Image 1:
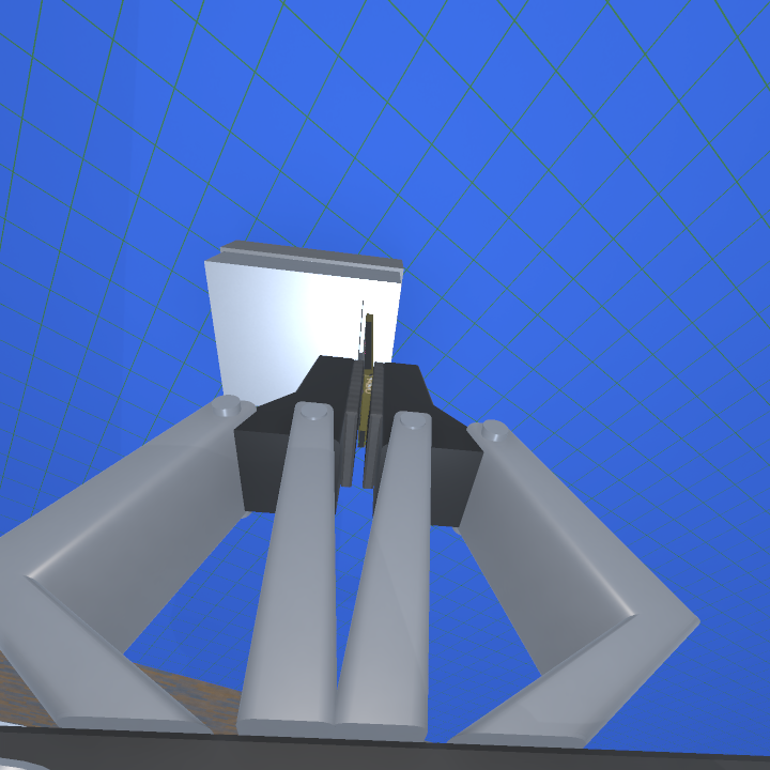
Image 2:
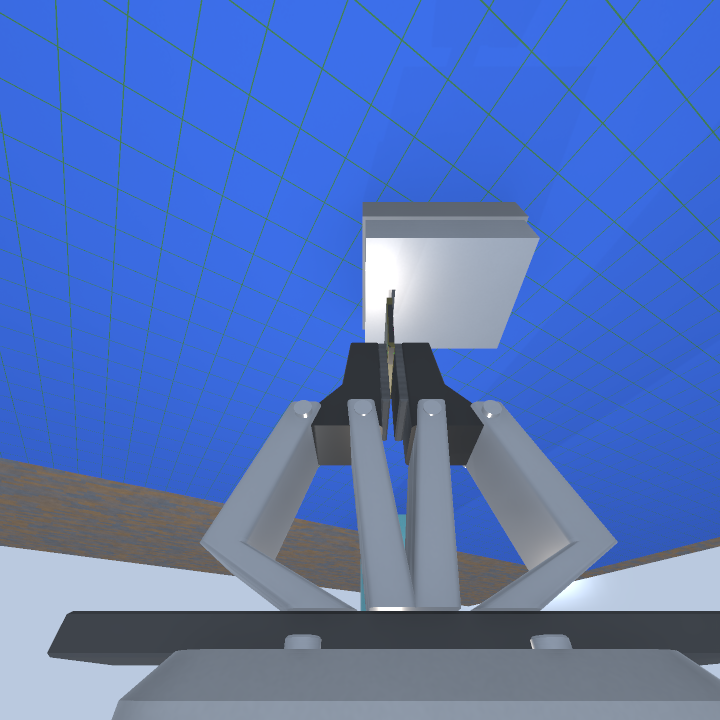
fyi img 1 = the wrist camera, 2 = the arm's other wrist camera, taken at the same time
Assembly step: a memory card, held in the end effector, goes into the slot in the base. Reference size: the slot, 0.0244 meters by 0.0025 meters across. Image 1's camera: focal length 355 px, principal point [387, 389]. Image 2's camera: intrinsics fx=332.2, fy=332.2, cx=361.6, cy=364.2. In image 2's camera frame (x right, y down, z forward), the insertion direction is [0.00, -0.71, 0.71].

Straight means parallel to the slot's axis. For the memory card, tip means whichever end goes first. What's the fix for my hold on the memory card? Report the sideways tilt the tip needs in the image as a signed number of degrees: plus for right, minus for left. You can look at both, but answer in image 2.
-2°
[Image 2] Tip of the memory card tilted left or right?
Right
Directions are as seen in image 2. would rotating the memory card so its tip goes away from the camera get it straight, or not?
no
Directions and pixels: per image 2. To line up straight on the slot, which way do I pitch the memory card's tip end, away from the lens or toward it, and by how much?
Toward the lens, 7°
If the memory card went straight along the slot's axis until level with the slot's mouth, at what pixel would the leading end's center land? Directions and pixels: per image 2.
[386, 313]
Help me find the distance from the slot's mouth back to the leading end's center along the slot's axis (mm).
7.5 mm
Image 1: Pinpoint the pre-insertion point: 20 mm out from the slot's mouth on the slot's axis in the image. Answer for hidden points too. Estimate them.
[359, 363]
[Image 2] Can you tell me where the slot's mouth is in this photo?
[390, 314]
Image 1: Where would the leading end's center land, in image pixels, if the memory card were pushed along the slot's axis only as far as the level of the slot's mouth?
[367, 338]
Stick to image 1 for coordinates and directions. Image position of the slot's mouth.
[363, 336]
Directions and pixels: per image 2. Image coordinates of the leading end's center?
[387, 324]
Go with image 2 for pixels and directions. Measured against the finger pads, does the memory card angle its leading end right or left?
right
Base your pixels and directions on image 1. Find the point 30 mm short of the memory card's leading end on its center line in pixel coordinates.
[364, 409]
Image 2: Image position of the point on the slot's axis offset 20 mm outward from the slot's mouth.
[393, 347]
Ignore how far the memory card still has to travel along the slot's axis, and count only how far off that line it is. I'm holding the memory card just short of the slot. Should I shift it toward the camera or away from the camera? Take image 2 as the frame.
I should shift it away from the camera.
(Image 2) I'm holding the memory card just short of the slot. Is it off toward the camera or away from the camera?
It's off toward the camera.
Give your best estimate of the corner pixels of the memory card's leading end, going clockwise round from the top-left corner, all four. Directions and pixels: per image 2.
[386, 297], [392, 297], [388, 349], [383, 349]
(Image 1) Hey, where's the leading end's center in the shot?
[366, 347]
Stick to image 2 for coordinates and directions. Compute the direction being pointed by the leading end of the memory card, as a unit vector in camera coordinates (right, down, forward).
[0.05, -0.62, 0.78]
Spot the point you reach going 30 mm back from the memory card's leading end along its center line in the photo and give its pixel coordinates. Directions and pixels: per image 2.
[389, 373]
